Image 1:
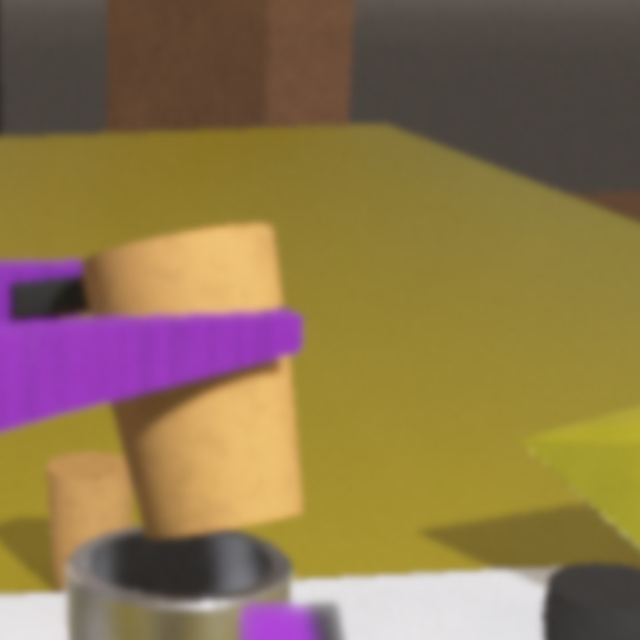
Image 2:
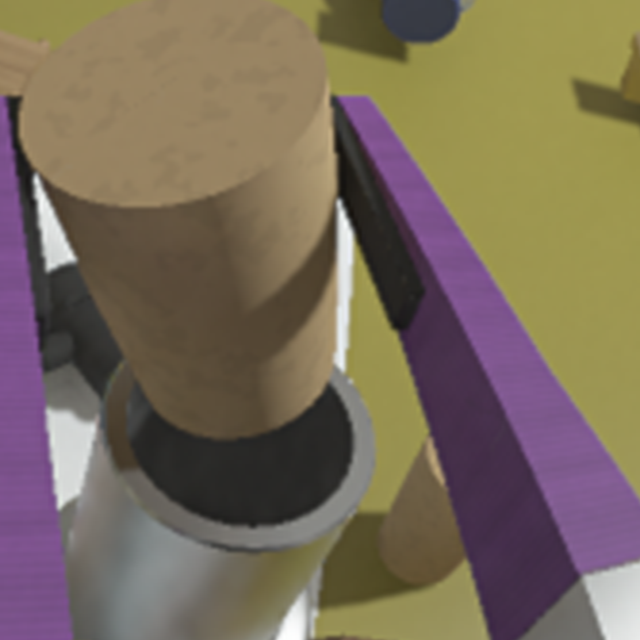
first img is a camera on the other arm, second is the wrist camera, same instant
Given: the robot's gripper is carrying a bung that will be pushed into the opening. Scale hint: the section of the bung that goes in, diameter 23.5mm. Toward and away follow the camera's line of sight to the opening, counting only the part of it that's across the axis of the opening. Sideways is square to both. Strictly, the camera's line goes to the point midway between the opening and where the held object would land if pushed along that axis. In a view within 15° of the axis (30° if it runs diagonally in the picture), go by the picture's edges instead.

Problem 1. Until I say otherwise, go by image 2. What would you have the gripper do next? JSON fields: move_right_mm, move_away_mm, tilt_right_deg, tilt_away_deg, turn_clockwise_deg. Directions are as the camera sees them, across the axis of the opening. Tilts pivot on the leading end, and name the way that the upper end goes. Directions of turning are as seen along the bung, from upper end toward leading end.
{"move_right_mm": 3.2, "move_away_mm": -5.8, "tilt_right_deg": 18, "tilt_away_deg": 11, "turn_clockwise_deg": 0}

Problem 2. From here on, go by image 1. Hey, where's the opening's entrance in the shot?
(179, 561)

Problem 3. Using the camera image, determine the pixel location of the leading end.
(224, 525)

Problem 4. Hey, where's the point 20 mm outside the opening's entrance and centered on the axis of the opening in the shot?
(181, 411)

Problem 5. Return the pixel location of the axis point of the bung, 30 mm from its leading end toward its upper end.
(184, 294)

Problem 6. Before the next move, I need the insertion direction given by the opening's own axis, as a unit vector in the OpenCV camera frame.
[0.00, 0.94, 0.35]

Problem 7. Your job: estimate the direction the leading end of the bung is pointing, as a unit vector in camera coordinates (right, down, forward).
[0.17, 0.98, 0.03]

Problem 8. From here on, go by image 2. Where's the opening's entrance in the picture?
(242, 426)

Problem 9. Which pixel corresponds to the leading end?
(237, 351)

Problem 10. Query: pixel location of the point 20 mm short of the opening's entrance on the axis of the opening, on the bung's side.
(293, 294)

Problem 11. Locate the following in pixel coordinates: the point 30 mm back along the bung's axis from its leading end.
(185, 144)

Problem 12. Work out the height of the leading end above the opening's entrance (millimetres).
3.8 mm

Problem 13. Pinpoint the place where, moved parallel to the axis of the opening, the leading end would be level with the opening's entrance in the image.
(229, 374)

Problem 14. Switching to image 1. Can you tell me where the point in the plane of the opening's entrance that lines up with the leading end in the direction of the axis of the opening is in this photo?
(223, 552)

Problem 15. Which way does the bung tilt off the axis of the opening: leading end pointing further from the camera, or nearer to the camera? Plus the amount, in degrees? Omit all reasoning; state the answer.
nearer, 18°

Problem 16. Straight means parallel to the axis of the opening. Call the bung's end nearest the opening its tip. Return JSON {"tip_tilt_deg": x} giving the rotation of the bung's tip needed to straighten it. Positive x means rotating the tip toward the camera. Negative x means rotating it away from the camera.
{"tip_tilt_deg": -18}

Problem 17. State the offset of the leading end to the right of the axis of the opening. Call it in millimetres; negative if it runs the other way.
5.6

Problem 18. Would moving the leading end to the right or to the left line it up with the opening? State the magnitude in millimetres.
left, 5.6 mm
